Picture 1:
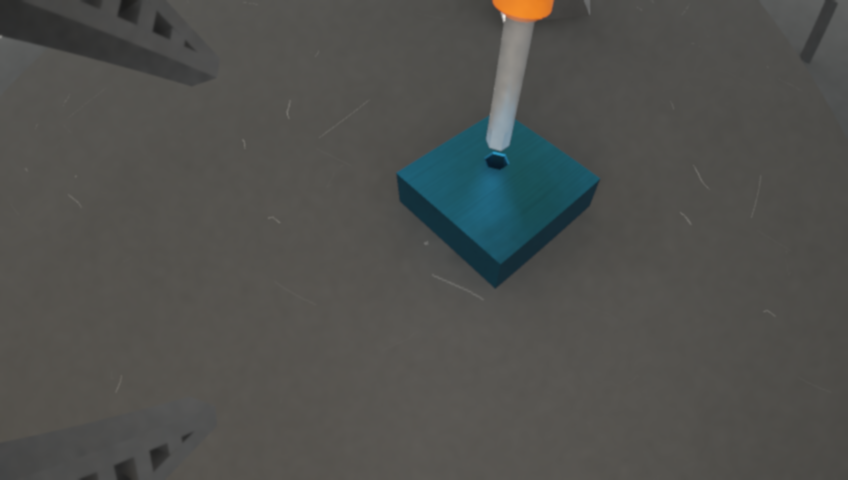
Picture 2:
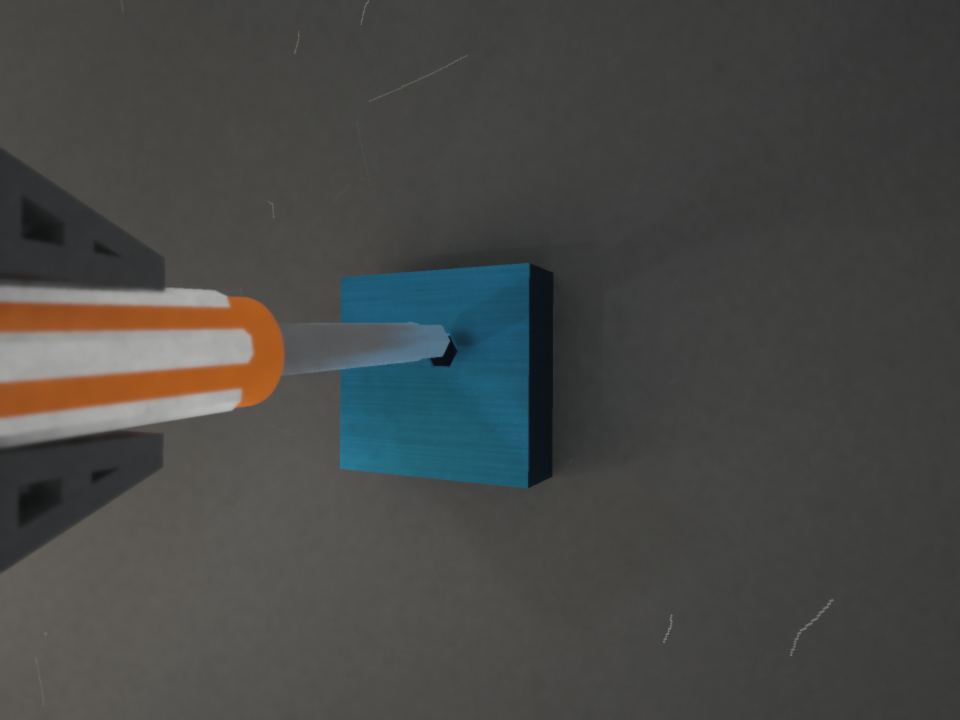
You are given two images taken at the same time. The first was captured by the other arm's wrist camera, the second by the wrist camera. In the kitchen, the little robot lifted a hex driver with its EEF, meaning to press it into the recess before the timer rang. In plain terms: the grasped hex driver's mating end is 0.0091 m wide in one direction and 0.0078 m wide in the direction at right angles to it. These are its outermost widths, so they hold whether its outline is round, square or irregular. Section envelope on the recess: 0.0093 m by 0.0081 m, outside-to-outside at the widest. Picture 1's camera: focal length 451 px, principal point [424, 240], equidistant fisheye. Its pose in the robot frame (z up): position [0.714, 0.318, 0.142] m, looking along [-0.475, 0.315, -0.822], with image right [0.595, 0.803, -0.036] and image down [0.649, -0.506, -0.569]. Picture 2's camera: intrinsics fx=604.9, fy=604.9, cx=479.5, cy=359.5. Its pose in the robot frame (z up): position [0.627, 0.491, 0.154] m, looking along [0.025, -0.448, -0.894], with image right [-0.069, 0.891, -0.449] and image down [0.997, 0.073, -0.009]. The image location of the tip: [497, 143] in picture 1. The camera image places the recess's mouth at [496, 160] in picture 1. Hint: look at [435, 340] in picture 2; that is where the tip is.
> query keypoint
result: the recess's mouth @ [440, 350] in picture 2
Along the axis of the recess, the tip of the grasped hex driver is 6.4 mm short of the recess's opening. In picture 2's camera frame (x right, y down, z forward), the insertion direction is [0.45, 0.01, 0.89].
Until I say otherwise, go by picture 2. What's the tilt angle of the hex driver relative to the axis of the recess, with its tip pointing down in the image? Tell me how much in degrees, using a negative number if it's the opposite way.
-4

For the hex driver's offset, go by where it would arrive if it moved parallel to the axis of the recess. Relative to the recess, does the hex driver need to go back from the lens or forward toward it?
Back from the lens, 2.0 mm.

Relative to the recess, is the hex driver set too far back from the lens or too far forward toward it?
Too far forward toward the lens, 2.0 mm.

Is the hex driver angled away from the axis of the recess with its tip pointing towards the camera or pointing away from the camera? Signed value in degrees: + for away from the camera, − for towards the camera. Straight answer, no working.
0
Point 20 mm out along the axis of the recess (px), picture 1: [501, 121]
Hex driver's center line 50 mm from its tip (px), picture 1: [517, 32]
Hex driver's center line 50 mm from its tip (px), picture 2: [290, 349]
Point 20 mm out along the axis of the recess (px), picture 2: [396, 348]
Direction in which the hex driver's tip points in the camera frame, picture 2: [0.45, -0.06, 0.89]
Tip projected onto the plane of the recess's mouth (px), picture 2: [448, 341]
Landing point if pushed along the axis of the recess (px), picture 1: [496, 155]

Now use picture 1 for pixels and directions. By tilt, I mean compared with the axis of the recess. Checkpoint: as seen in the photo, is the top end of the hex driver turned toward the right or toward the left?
right
